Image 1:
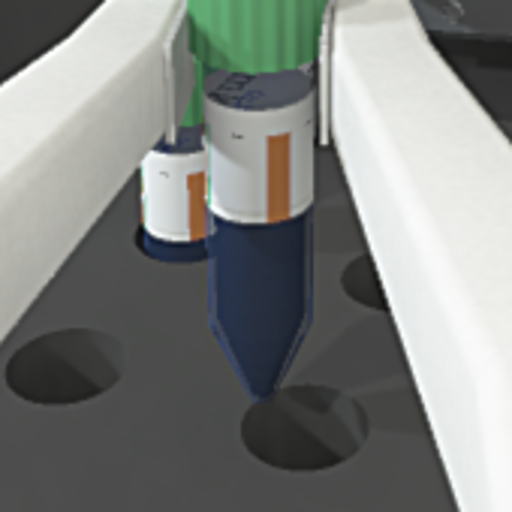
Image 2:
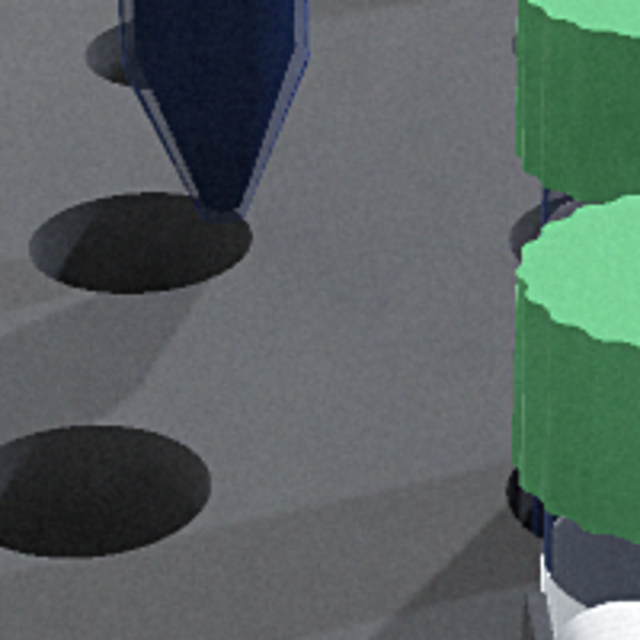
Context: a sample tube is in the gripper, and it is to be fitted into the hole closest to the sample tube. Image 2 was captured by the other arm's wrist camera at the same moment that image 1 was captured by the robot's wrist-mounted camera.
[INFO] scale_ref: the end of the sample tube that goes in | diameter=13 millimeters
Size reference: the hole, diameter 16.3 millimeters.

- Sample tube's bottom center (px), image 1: (262, 395)
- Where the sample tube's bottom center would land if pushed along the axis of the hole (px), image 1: (262, 411)
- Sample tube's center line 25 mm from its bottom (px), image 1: (260, 223)
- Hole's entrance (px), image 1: (305, 426)
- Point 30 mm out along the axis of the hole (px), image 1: (303, 217)
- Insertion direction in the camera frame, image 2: [0.07, 0.80, 0.59]

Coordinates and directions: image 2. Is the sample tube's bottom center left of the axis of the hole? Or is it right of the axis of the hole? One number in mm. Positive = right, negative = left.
+6.1

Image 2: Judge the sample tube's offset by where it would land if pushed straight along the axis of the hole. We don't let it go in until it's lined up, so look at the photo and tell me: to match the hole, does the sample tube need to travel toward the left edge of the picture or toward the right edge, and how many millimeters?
Toward the left edge, 6.1 mm

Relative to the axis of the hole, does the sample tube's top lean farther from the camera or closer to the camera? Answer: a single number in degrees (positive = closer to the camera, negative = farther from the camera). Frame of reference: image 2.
0
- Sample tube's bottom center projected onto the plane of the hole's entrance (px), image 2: (224, 245)
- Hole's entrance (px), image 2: (140, 241)
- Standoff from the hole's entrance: 2.5 mm

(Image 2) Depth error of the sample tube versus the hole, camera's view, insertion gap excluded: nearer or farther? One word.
nearer

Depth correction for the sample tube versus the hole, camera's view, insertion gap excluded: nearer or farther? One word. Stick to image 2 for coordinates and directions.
farther
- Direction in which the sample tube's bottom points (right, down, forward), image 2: [0.08, 0.80, 0.59]
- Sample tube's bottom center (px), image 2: (223, 213)

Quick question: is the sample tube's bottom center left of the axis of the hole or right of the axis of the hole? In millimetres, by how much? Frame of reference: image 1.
5.4 mm left

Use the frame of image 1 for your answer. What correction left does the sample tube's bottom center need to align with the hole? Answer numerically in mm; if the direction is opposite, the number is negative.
-5.4
